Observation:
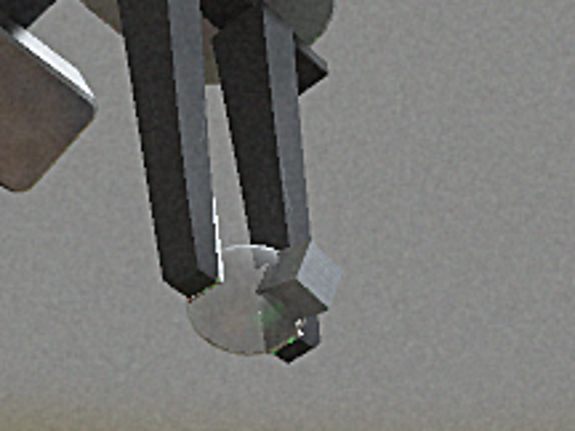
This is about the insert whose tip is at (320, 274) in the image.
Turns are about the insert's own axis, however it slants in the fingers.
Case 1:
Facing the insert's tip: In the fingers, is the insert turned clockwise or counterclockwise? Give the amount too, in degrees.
12° clockwise
